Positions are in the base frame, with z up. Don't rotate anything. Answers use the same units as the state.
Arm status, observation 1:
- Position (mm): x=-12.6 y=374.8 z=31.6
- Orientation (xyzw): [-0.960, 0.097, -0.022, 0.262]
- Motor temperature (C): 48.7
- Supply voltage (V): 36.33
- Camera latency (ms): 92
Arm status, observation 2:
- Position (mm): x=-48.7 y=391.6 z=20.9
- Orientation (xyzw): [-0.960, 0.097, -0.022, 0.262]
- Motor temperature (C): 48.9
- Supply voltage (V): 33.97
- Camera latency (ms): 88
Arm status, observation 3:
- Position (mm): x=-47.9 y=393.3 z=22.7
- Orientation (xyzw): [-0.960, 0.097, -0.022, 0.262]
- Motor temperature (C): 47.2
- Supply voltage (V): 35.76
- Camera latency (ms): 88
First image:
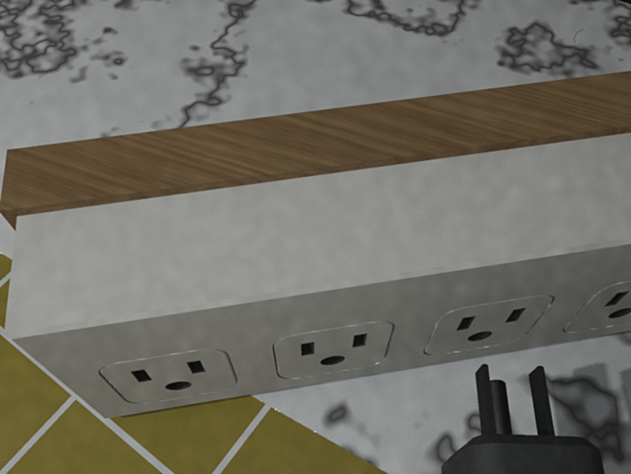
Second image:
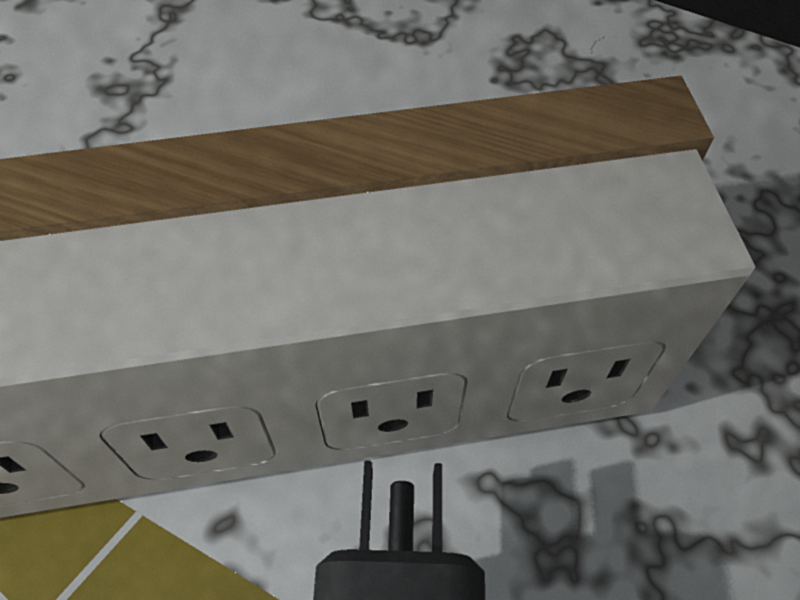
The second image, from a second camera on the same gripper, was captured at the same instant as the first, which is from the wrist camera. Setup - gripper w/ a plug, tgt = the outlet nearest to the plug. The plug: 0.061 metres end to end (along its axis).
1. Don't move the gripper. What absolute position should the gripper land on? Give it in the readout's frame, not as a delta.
x=-47.9 y=393.3 z=22.7
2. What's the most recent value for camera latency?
88 ms
